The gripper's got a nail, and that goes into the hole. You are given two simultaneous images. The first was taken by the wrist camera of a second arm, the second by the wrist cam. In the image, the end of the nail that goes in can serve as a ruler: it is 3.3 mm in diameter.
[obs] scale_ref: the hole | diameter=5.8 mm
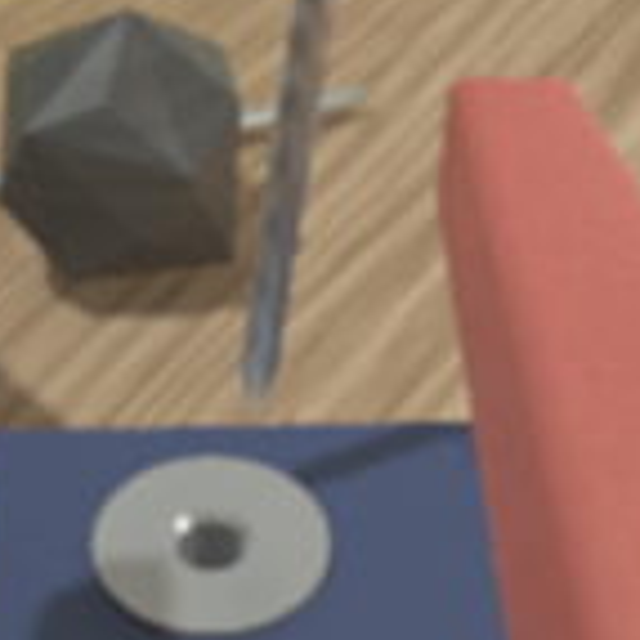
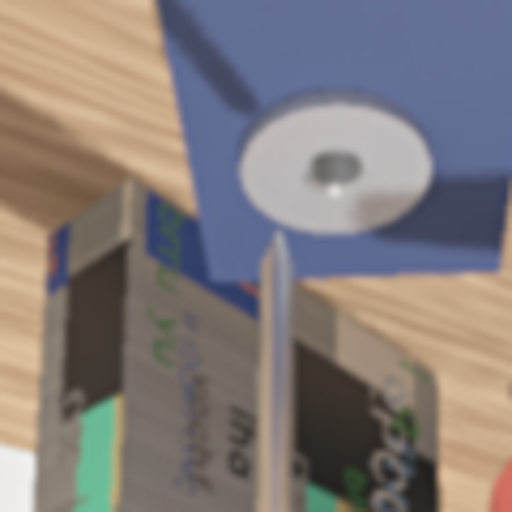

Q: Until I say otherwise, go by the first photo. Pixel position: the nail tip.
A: [252, 409]
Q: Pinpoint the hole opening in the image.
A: [210, 540]
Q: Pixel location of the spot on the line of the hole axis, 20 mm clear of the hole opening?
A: [208, 361]
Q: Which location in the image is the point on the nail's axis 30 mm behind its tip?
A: [297, 115]
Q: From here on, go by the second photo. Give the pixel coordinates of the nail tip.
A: [277, 230]
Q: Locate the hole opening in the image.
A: [335, 173]
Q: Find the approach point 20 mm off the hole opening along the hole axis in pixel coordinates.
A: [335, 342]
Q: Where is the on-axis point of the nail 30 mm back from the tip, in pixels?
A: [274, 485]
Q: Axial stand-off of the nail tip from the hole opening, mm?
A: 9 mm
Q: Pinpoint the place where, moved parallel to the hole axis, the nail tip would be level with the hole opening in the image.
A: [278, 151]
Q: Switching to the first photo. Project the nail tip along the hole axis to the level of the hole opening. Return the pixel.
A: [252, 489]
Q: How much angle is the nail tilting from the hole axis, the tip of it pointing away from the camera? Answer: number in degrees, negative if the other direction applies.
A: 0
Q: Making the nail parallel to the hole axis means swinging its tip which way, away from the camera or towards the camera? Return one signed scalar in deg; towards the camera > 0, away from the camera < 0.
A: 0
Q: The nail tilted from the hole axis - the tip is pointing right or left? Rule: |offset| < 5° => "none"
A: Left
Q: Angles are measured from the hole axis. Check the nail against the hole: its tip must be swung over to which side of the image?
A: Right
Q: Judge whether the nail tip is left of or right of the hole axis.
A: Right
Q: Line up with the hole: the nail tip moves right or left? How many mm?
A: Left, 4 mm
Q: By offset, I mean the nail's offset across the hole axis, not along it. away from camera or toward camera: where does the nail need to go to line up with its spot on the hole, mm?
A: toward camera, 6 mm
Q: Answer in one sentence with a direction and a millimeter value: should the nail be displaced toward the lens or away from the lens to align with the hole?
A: It should be displaced 6 mm toward the lens.
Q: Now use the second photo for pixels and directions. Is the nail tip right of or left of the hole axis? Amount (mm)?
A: Left, 6 mm
